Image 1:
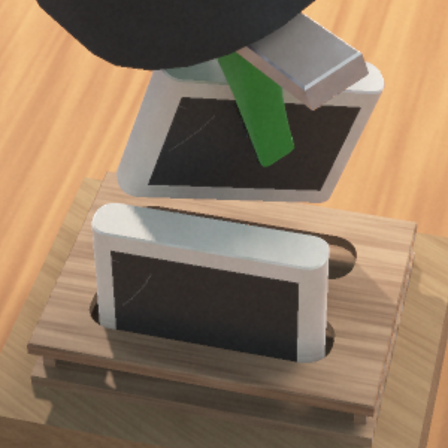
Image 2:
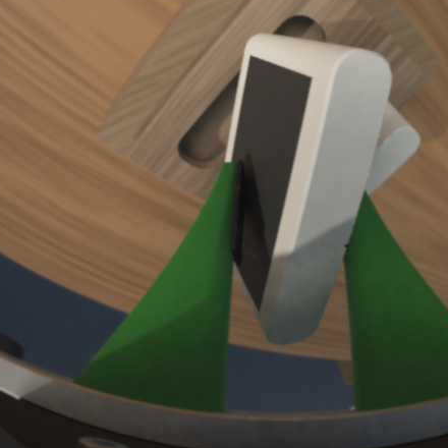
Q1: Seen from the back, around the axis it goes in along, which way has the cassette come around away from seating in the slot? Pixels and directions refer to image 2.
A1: Counterclockwise
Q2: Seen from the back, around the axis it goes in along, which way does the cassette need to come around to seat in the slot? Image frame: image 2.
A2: Clockwise
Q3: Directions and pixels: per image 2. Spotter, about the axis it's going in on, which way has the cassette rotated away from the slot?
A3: Counterclockwise
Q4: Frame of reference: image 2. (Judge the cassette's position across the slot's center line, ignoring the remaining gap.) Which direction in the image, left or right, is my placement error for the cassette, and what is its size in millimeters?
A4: Left, 2.3 mm
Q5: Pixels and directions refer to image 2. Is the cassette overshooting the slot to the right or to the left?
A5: left
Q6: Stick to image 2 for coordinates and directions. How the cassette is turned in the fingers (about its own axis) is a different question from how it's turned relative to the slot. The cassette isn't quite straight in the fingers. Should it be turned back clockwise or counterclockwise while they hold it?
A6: It should be turned back counterclockwise, 13 degrees.
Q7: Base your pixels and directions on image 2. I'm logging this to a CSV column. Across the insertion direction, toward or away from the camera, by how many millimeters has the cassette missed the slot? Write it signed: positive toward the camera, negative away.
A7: -2.3
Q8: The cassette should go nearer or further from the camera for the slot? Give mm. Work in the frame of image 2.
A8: Nearer, 2.3 mm.
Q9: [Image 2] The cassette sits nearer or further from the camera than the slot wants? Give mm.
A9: Further, 2.3 mm.
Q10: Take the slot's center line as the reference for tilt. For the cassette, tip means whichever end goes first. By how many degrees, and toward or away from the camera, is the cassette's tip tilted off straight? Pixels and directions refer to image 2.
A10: 11 degrees, away from the camera.
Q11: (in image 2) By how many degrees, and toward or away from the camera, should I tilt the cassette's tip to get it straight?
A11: 11 degrees, toward the camera.
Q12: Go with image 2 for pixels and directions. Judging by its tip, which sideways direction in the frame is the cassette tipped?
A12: Left
